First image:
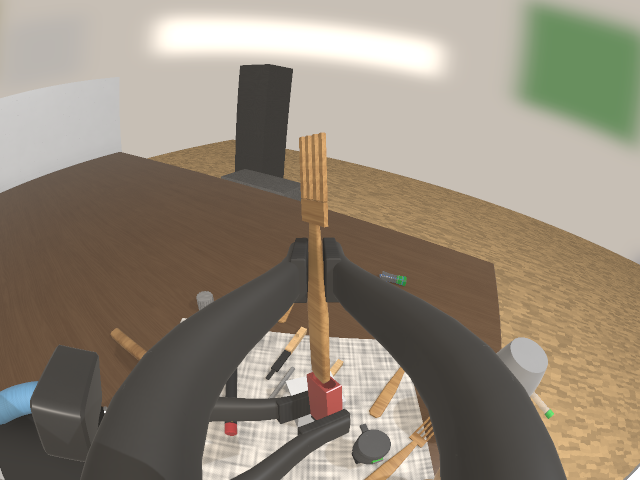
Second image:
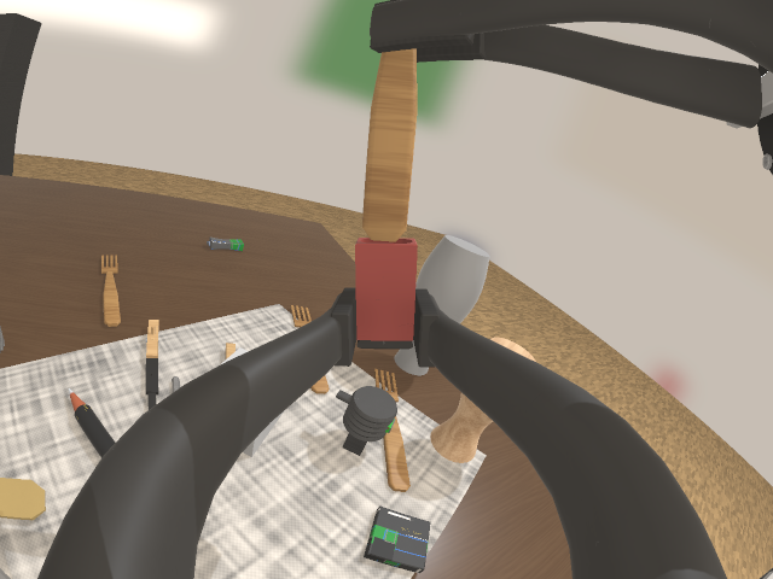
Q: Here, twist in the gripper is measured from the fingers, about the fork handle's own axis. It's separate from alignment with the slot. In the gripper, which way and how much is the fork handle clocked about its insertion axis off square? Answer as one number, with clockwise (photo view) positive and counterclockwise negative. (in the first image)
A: -31°

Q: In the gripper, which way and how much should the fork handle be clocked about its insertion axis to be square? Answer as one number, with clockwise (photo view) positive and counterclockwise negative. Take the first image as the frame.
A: 31°

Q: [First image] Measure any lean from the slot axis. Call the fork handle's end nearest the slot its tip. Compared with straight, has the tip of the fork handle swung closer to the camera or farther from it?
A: farther

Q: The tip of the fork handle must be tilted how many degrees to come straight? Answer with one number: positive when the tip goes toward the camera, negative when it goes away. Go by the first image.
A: +4°

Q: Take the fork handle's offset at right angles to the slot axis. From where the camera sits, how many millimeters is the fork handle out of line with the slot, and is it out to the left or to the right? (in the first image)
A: 1.5 mm, to the left
